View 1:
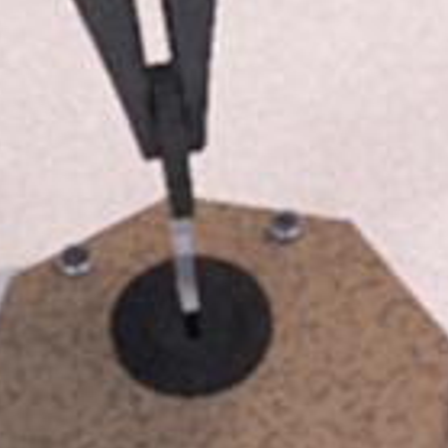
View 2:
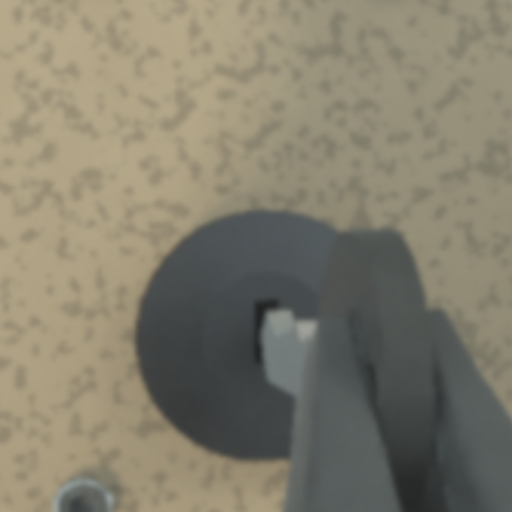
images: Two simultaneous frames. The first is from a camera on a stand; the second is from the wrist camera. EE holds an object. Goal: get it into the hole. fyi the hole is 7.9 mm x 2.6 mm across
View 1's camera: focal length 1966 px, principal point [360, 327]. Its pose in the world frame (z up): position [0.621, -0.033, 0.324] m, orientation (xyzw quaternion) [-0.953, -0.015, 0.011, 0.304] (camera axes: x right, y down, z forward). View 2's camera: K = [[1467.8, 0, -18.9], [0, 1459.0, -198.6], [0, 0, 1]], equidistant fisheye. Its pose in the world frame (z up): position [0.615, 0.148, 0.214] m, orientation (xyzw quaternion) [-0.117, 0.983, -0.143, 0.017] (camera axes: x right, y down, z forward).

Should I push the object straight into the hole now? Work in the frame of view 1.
Yes. It's lined up and straight, so push it straight in.
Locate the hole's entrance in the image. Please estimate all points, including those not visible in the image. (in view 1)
[191, 320]
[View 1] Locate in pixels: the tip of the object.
[189, 304]
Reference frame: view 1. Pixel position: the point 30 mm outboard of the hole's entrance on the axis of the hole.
[174, 203]
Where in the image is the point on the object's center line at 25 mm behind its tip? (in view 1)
[178, 206]
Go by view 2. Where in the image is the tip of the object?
[274, 340]
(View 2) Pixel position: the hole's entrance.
[266, 336]
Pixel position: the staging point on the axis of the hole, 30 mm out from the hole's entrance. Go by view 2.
[335, 361]
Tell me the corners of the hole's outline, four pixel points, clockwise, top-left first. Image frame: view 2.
[254, 299], [279, 298], [279, 373], [254, 374]
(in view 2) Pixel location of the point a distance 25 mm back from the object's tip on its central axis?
[326, 362]
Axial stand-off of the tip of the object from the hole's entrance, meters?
0.0041 m
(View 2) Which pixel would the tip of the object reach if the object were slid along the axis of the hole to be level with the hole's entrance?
[266, 337]
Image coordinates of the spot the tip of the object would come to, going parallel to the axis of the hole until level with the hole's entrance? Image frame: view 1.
[191, 319]
